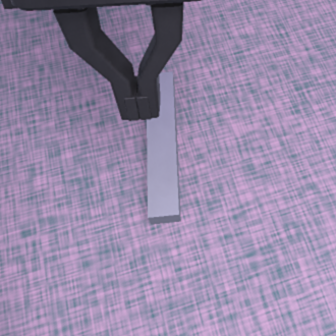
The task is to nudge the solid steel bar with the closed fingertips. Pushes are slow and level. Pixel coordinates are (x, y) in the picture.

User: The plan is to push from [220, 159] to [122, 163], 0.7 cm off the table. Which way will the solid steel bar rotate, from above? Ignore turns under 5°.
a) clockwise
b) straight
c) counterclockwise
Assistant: a
